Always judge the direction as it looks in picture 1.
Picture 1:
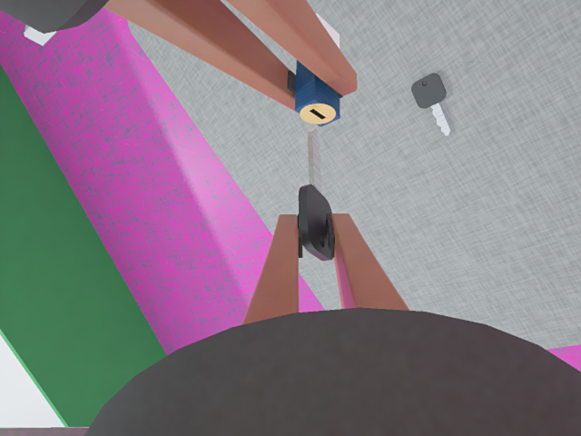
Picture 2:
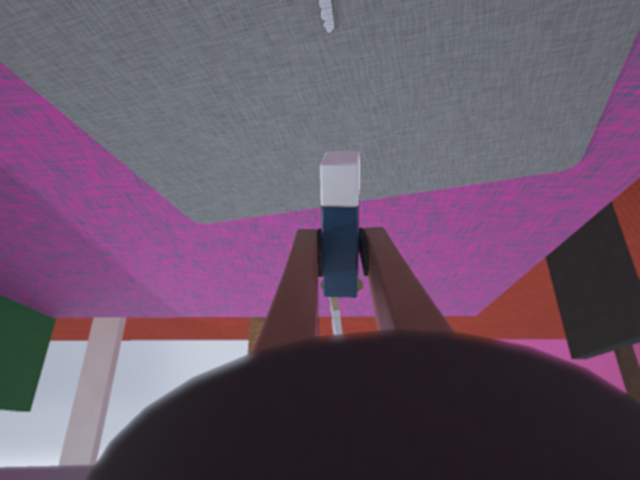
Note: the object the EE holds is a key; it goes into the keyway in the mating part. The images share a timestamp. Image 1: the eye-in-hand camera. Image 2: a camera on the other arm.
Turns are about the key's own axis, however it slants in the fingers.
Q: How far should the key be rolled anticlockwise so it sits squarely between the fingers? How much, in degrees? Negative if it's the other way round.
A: -26
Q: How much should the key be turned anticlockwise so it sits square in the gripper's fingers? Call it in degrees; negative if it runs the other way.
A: -26
